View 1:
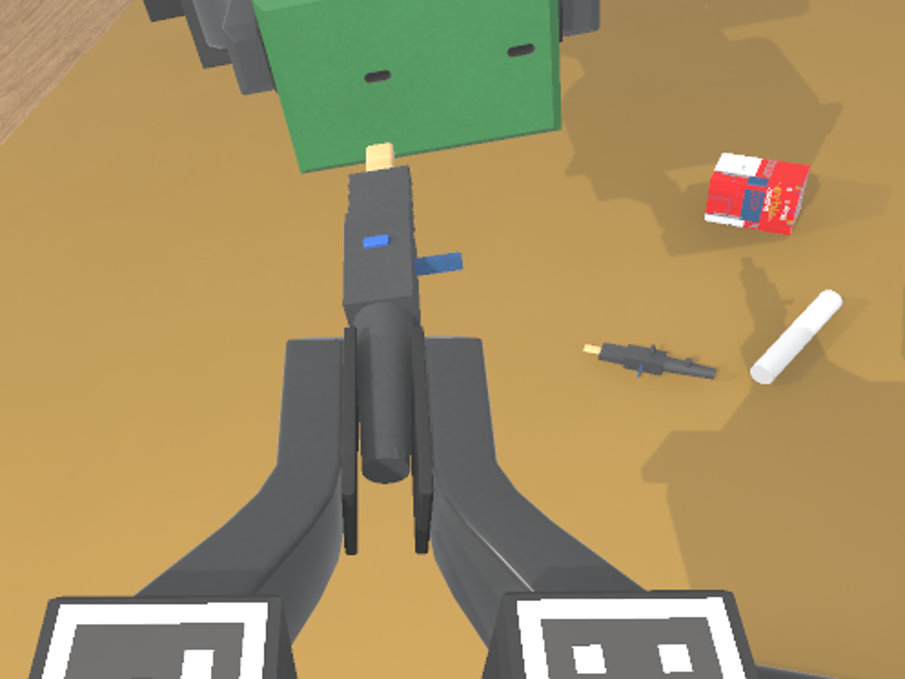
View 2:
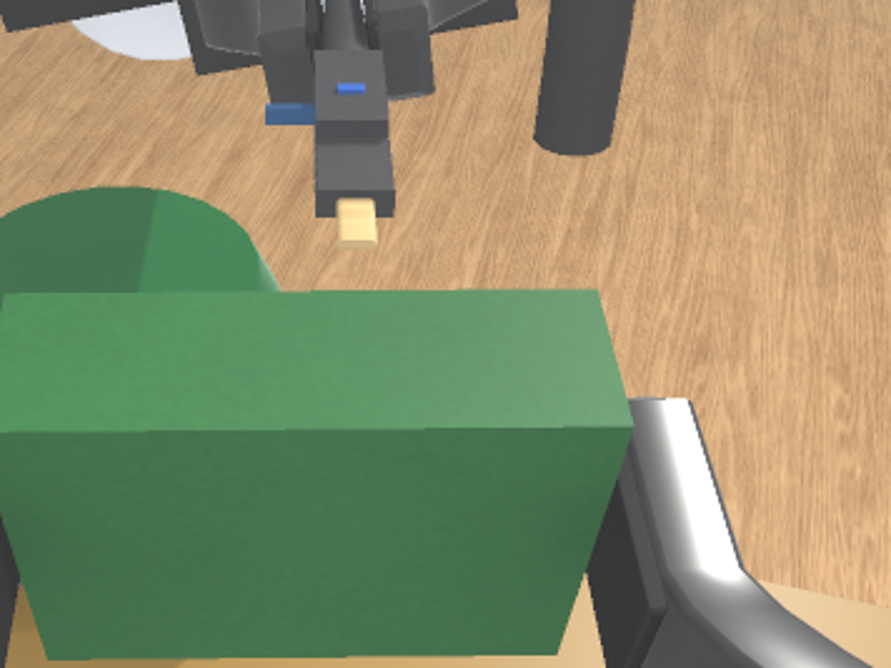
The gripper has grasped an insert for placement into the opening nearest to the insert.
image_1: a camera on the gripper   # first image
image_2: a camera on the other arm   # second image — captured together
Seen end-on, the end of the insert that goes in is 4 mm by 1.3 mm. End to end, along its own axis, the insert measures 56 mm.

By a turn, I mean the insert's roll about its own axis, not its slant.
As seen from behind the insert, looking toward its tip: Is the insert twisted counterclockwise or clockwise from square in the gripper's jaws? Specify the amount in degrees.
Counterclockwise, 10°
